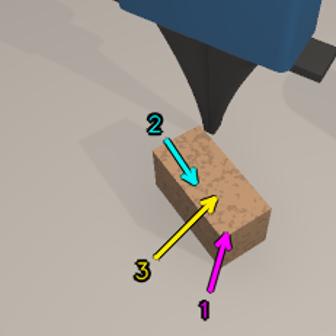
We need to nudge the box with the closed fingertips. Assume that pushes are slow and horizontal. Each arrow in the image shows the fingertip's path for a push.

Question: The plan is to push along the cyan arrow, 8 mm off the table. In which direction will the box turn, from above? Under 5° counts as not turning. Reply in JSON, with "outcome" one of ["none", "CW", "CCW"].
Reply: {"outcome": "none"}
